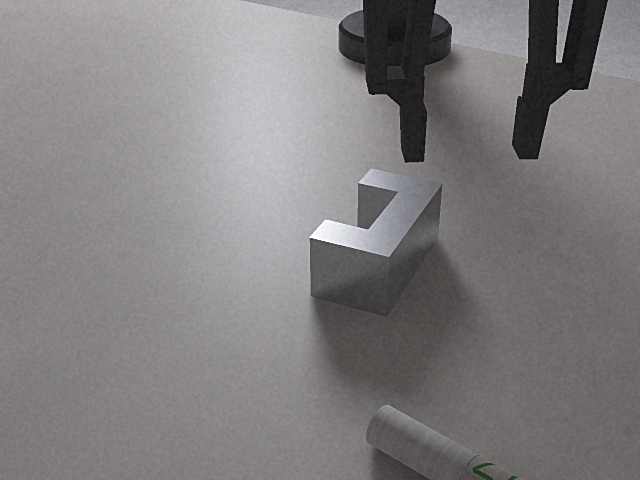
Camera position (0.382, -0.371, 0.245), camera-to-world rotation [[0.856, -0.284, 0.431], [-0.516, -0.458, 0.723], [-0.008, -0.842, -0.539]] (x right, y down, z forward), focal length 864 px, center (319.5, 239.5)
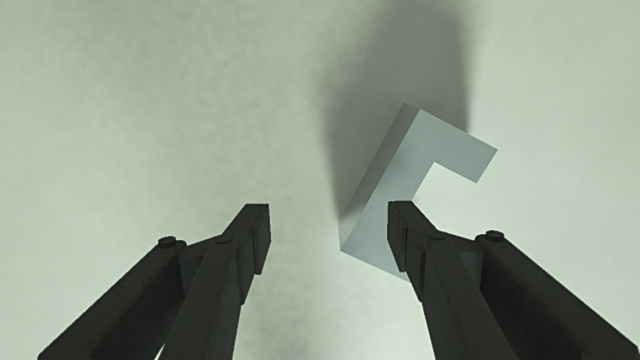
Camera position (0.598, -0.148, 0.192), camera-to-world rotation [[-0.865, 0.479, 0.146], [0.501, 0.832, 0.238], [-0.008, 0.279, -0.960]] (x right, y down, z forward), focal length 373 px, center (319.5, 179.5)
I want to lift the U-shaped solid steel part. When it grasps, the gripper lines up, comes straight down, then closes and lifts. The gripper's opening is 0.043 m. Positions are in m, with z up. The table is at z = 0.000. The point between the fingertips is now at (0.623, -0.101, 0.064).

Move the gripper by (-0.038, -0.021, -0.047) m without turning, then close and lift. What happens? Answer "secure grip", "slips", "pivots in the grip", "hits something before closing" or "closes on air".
hits something before closing

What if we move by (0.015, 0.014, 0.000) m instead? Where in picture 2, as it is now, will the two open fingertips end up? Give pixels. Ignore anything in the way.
(256, 268) and (369, 266)

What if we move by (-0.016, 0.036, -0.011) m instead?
(352, 264) and (456, 262)

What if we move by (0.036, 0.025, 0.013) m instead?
(218, 336) and (335, 334)

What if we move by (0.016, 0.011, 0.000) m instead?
(249, 265) and (361, 263)

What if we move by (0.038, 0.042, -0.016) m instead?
(253, 323) and (348, 321)

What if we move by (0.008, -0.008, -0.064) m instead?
(265, 170) and (346, 168)

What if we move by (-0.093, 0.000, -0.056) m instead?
(450, 87) and (540, 84)

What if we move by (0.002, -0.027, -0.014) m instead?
(234, 154) and (344, 152)
